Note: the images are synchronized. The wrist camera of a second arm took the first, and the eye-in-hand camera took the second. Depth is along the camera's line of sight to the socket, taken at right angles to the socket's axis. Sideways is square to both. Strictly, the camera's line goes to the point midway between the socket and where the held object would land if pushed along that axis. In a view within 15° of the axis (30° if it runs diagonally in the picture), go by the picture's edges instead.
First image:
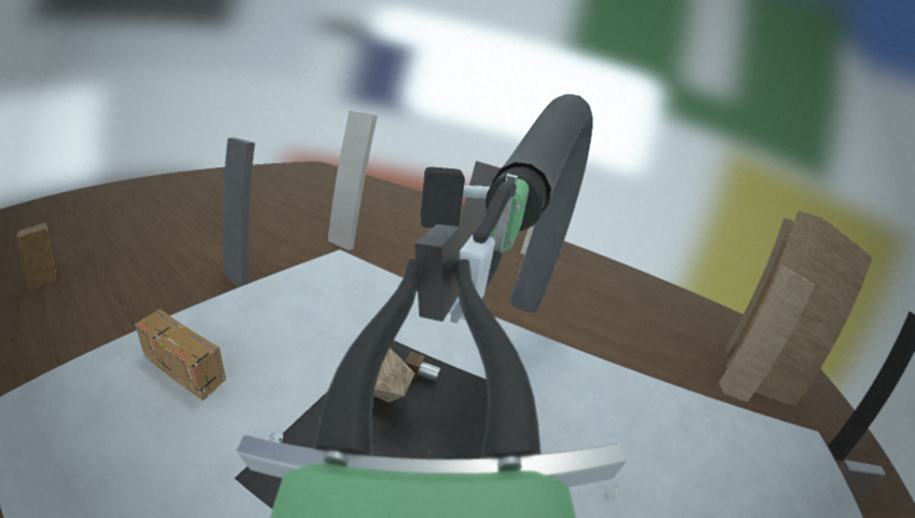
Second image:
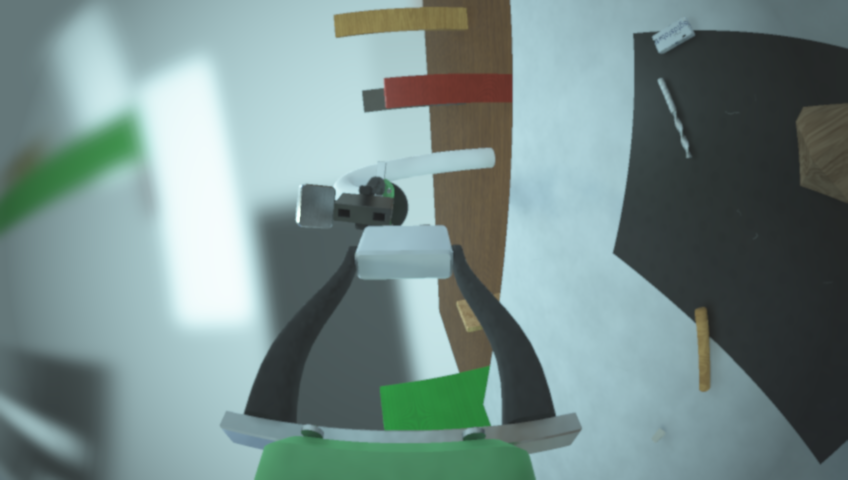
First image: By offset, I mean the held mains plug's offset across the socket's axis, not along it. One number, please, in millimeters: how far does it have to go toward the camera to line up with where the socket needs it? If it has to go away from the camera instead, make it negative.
+24 mm
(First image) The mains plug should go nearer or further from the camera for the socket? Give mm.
Nearer, 24 mm.
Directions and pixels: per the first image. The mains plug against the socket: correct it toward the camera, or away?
toward the camera
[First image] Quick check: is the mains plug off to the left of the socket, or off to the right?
It's off to the right.
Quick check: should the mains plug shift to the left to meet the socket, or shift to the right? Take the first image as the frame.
It should shift to the left.
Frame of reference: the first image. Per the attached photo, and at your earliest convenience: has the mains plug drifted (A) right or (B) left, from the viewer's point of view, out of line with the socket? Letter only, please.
A
